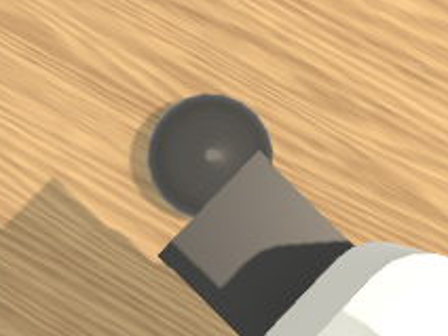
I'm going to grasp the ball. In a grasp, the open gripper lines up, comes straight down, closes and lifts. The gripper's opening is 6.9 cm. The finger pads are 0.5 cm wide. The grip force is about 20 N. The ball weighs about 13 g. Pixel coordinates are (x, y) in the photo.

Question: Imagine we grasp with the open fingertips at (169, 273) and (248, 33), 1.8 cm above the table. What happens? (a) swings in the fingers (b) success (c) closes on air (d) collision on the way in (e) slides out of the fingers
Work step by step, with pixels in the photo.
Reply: Way in: clear.
The fingers overlap it by 1.7 cm from their tips.
Width at the pads: 3.3 cm
Once gripped, the pads press on it about 10° from head-on.
Weight: about 13 g
Center of mass: (209, 156), 0.1 cm horizontally from the middle of where it's gripped
The pads can hold that.
Answer: b
